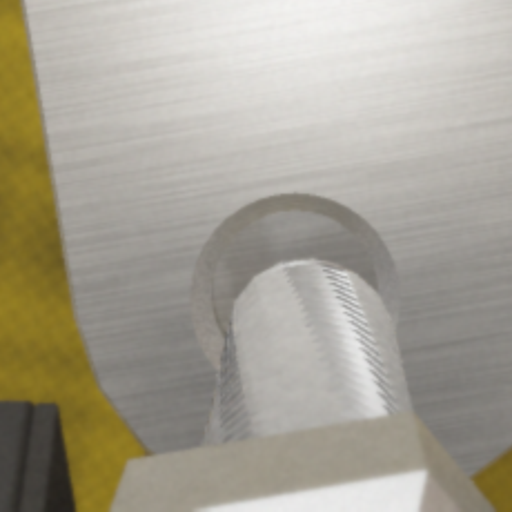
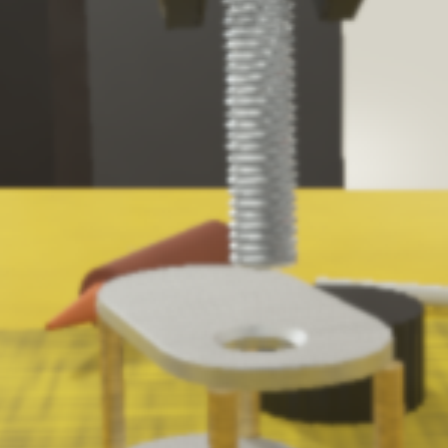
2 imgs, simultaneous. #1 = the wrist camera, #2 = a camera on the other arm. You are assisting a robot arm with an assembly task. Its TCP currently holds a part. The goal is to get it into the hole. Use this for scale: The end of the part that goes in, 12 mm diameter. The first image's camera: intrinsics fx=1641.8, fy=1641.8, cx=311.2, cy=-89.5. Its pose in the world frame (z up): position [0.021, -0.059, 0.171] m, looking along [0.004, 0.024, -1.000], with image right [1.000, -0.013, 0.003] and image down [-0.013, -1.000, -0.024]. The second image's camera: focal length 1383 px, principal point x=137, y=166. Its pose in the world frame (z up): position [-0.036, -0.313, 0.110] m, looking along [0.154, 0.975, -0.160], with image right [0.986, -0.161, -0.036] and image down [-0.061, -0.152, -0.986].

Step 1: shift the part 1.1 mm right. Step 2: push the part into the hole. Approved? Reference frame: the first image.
Not yet. That move goes the wrong way. Shift the part 1.1 mm left. Then push it straight in.
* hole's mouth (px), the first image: x=295, y=298
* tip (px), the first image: x=309, y=341
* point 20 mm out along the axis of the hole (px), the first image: x=292, y=363
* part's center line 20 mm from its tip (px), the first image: x=310, y=423
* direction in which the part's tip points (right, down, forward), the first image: [0.00, 0.02, 1.00]
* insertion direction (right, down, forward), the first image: [0.00, 0.02, 1.00]
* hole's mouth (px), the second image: x=259, y=338
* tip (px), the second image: x=264, y=262
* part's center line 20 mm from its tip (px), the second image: x=261, y=147
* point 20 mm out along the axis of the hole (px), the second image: x=256, y=225
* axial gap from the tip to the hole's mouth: 13.4 mm
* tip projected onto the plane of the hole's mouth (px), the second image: x=266, y=337
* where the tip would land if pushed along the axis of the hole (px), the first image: x=309, y=300
